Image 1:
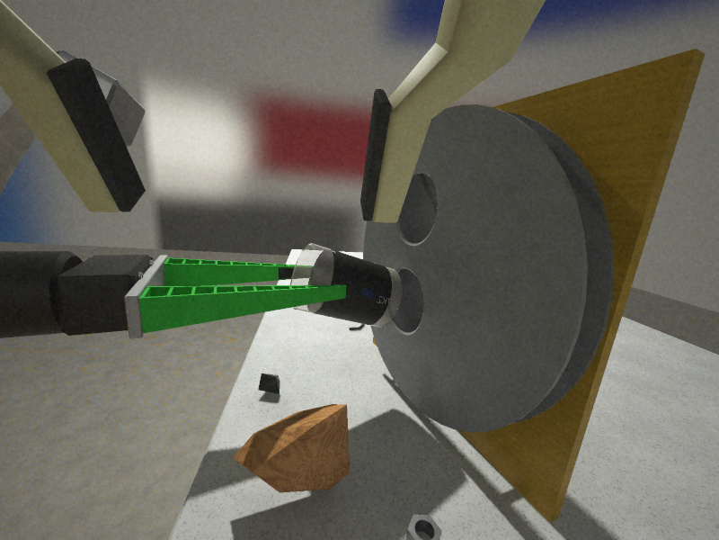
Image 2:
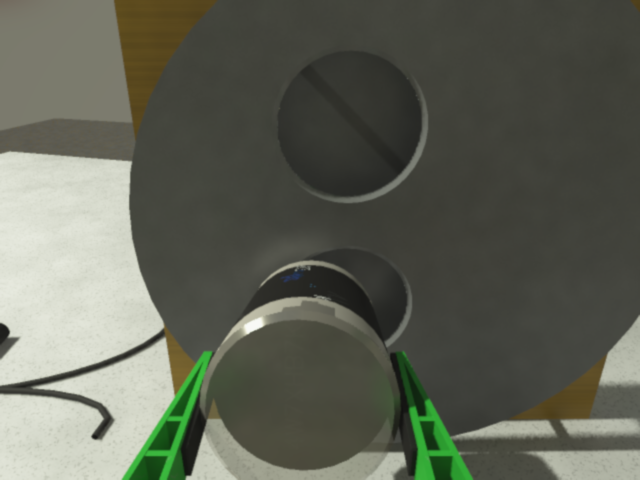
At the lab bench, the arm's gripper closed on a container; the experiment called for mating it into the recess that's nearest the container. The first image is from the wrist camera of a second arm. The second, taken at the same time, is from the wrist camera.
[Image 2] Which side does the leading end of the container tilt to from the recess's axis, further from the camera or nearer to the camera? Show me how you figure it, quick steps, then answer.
Leading end at [311, 321]
50 mm back along its center line: [305, 364]
If it were straight, that would be at [309, 402]
The difference has a component of 33.5 px nearer to the camera
At about 2.33 px/mm, that's 33.5 / 2.33 = 14.4 mm
Its tail end leans asin(14.4 / 50) = 17° that way, so its leading end points further from the camera
=> further
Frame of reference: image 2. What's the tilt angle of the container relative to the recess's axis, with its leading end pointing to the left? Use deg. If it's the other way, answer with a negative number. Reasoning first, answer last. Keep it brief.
Leading end at [311, 321]
50 mm back along its center line: [305, 364]
If it were straight, that would be at [309, 402]
The difference has a component of 2.1 px to the left
At about 2.93 px/mm, that's 2.1 / 2.93 = 0.7 mm
Its tail end leans asin(0.7 / 50) = 1° that way, so its leading end points to the right
=> -1
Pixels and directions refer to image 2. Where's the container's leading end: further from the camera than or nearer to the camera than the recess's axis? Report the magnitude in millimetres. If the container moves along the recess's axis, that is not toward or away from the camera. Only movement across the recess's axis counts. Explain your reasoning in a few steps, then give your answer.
Image 2: leading end at [311, 321], recess at [345, 306]
Image 1: leading end at [385, 297], recess at [403, 300]
Let g be the gap along the axis, d the offset away from image 2's camera, and s the offset to the right in image 2
s ≈ -15.2 mm
In image 2 it looks 5.4 mm out along the axis: 0.53 g + 0.85 d + 0.05 s = 5.4
In image 1 it looks 16.2 mm out along the axis: 0.85 g + 0.18 d - 0.5 s = 16.2
Solving: g = 9.9 mm, d = 1.1 mm
=> further, 1.1 mm
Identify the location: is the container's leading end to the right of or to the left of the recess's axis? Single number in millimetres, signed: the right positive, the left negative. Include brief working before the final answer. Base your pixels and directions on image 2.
Leading end at [311, 321], recess at [345, 306]
Gap along the axis ≈ 9.9 mm
Pushed straight in, it lands at [312, 309]
Its miss has a component of 33.3 px to the left
Scale that way ≈ 2.19 px/mm
Offset = 33.3 / 2.19 = 15.2 mm
=> -15.2
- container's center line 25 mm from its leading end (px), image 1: [362, 291]
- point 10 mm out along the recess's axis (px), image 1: [393, 301]
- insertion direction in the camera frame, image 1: [0.91, -0.04, 0.41]
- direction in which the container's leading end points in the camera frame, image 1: [0.86, 0.25, 0.45]
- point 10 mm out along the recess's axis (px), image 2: [346, 318]
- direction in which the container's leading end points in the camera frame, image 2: [0.02, -0.12, 0.99]
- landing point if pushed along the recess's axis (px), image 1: [394, 297]
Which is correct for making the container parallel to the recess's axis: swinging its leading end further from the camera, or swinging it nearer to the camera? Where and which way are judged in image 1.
nearer
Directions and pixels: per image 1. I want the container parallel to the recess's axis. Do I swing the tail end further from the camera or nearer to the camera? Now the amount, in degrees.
further, 5°
